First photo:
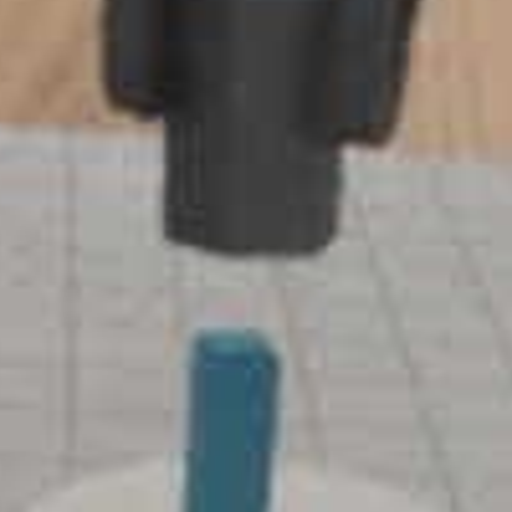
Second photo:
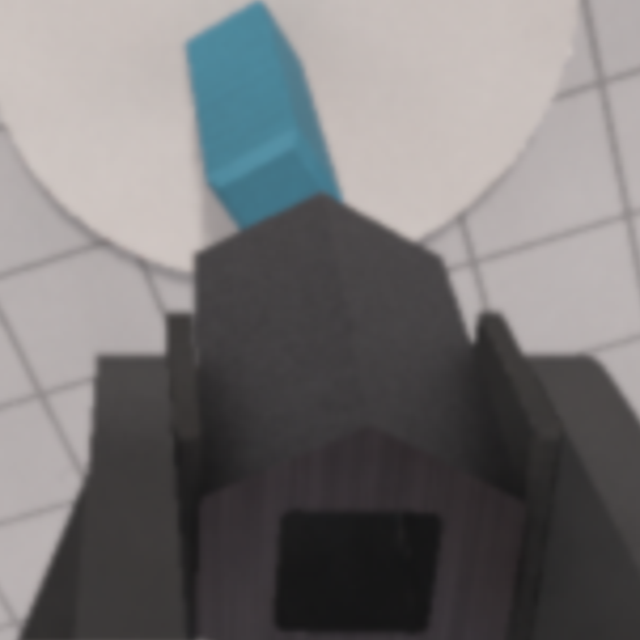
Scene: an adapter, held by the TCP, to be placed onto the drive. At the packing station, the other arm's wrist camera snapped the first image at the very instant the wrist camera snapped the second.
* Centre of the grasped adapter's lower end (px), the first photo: (251, 239)
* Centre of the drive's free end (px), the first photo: (238, 340)
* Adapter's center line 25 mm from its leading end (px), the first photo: (259, 32)
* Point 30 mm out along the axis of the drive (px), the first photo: (255, 108)
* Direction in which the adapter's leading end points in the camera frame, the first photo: [-0.06, 0.92, 0.38]
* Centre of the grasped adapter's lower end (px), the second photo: (312, 314)
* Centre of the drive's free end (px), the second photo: (276, 197)
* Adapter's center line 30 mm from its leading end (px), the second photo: (354, 565)
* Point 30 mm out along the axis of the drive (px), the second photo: (327, 417)
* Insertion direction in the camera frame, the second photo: [-0.03, -0.54, 0.84]
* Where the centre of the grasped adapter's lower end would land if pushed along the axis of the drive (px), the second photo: (290, 219)
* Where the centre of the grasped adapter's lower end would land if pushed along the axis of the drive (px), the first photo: (243, 348)

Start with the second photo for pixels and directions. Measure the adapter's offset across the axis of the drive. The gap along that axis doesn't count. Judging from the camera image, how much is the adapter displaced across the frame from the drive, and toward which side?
0.7 mm toward the right

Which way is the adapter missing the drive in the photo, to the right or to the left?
It's missing it to the right.

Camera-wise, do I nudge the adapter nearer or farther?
nearer

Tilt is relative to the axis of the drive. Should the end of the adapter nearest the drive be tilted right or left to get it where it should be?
left

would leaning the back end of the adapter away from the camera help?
yes

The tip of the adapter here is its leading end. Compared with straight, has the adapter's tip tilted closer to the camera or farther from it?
Farther from the camera.

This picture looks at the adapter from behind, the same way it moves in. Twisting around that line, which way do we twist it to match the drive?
Counterclockwise.

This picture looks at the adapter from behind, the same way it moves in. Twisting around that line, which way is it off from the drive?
Clockwise.

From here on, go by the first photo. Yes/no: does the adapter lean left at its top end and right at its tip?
yes

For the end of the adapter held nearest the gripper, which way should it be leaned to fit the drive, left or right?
right
